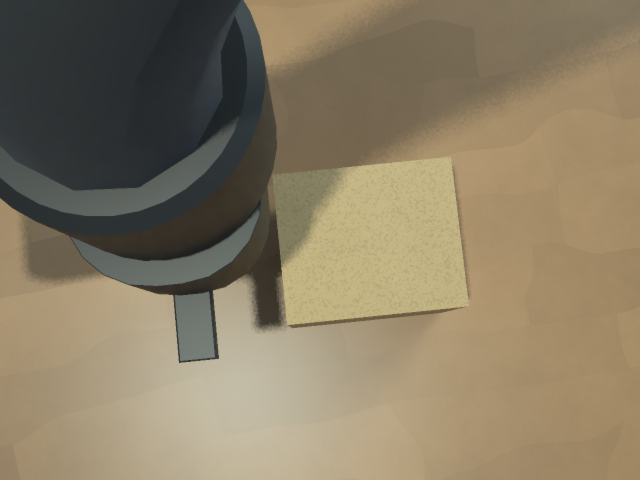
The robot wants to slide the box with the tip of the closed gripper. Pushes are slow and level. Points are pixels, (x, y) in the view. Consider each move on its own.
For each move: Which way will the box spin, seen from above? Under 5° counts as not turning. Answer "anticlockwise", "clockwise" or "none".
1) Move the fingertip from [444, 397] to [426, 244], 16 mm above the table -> anticlockwise
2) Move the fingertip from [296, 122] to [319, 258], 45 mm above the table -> anticlockwise
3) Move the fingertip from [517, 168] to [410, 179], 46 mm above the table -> anticlockwise
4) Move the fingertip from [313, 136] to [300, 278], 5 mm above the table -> anticlockwise
